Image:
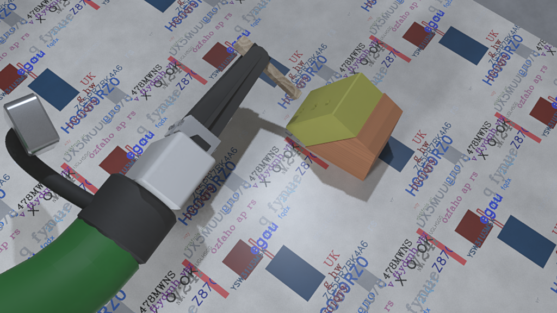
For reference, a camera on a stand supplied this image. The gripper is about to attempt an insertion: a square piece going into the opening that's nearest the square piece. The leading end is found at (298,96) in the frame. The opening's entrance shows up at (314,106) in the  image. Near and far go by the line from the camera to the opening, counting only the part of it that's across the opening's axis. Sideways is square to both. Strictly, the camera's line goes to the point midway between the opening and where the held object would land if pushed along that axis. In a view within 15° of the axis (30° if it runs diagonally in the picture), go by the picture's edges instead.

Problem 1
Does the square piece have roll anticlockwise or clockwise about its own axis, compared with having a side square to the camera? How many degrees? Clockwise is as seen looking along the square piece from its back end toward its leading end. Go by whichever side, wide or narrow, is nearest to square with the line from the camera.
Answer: Unclear from this view: somewhere between 1 degree clockwise and 55 degrees anticlockwise. I'd look again from closer, or from another side.

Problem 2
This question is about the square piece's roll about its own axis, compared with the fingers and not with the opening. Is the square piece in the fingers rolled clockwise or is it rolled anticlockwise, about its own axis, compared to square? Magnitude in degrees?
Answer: Unclear from this view: somewhere between 40 degrees clockwise and 15 degrees anticlockwise. I'd look again from closer, or from another side.

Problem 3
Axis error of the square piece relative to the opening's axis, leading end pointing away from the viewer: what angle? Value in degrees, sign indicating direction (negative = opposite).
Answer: 0

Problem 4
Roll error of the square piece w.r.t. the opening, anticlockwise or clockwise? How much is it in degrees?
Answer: Unclear from this view: probably between 20 degrees clockwise and 36 degrees anticlockwise. A closer look or another angle would help.

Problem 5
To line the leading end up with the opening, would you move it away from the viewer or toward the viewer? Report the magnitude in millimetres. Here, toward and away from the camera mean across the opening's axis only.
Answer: Hard to tell from this view: probably between 8.0 mm toward and 7.0 mm away. A closer look or another angle would help.
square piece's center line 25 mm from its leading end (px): (279,79)
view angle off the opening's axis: 73 degrees
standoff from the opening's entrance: 18.5 mm
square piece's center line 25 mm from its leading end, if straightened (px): (279,79)
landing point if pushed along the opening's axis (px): (311,109)
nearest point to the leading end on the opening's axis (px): (300,94)
